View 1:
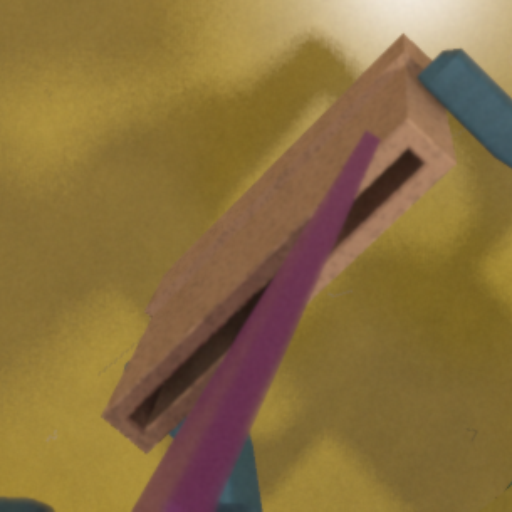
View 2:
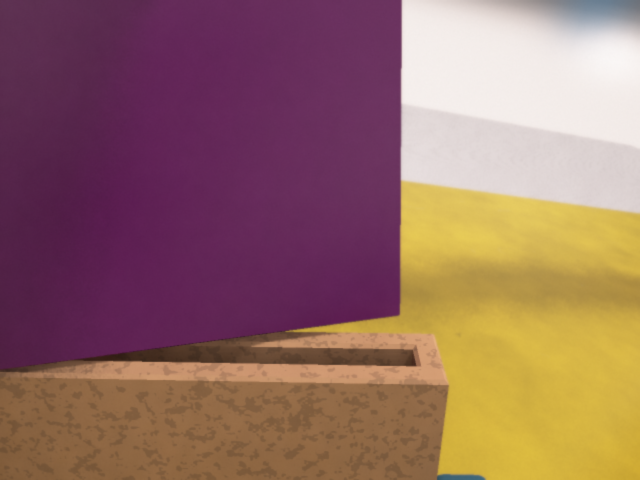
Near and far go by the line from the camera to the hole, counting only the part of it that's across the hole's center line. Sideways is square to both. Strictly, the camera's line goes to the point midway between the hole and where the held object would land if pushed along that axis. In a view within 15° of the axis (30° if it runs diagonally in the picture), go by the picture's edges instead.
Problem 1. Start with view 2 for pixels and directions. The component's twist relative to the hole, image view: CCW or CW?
CCW
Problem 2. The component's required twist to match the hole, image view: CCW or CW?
CW
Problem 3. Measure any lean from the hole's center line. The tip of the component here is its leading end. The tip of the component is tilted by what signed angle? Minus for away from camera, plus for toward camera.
+7°
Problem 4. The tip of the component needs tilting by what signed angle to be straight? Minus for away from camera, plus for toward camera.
-7°
